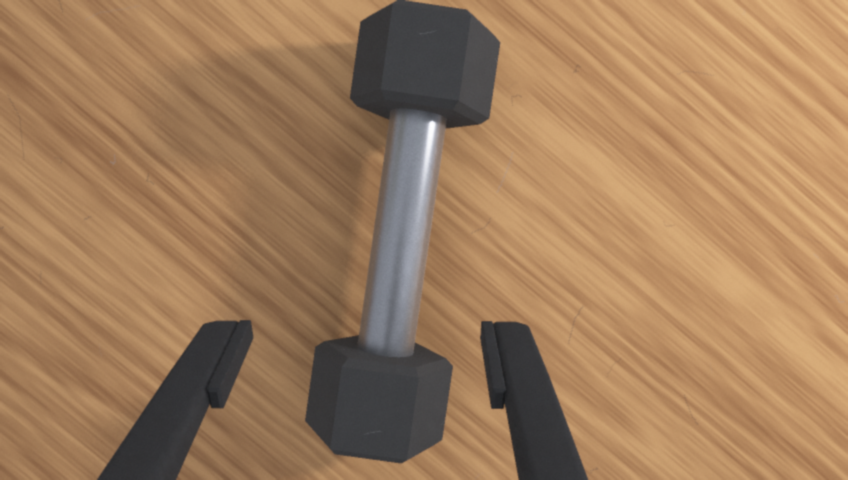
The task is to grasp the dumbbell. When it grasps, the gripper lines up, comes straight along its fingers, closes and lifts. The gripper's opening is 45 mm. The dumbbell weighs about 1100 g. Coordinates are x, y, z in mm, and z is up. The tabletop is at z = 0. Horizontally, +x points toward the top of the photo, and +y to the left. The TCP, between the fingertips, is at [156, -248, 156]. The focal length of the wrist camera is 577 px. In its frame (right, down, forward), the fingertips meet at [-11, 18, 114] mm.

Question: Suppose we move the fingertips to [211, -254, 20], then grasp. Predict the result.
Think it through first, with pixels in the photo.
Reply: Open fingertips: [355, 144] and [459, 145]
Their height above the table: 20 mm
Way in: clear.
The fingers overlap it by 20 mm from their tips.
Width at the pads: 24 mm
Once gripped, the pads press on it about 5° from head-on.
Weight: about 1100 g
Center of mass: [401, 233]
That's more twist than the pads can resist.
Answer: It swings in the fingers, since they grip too far from its center of mass.

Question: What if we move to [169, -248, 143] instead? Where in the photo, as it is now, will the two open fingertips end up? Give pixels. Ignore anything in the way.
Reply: [269, 258] and [474, 259]

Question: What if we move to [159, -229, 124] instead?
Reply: [211, 297] and [390, 297]

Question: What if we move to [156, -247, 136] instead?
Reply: [272, 312] and [466, 313]

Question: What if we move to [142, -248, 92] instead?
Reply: [312, 335] and [457, 336]

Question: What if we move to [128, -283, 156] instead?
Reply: [427, 469] and [651, 469]

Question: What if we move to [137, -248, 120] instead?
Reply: [292, 378] and [465, 378]

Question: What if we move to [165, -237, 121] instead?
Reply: [248, 270] and [423, 271]

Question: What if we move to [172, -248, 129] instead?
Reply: [284, 243] and [468, 244]
